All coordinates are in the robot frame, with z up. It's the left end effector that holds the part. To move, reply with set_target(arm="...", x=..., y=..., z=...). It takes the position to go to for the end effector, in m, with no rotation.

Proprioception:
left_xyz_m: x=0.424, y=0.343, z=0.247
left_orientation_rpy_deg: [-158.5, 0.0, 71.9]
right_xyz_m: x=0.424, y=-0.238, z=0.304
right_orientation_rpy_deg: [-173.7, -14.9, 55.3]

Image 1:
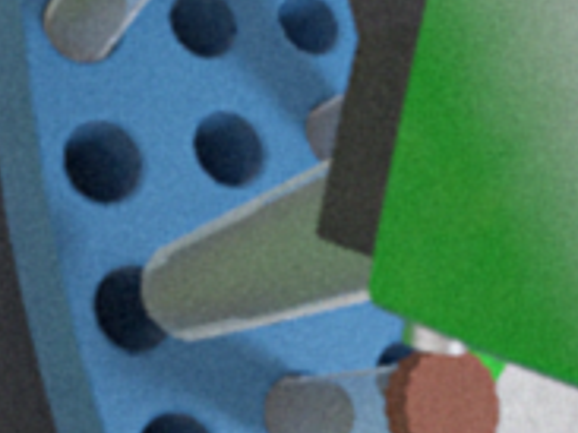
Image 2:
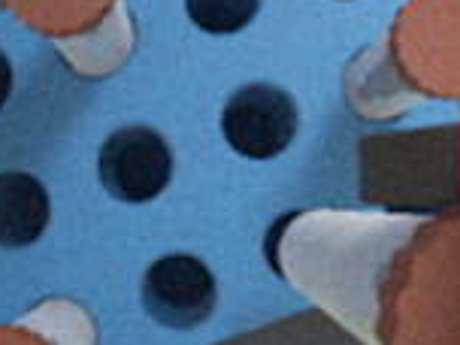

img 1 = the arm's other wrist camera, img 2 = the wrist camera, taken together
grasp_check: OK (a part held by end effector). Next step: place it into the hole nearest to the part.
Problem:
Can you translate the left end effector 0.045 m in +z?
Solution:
set_target(arm="left", x=0.424, y=0.343, z=0.292)
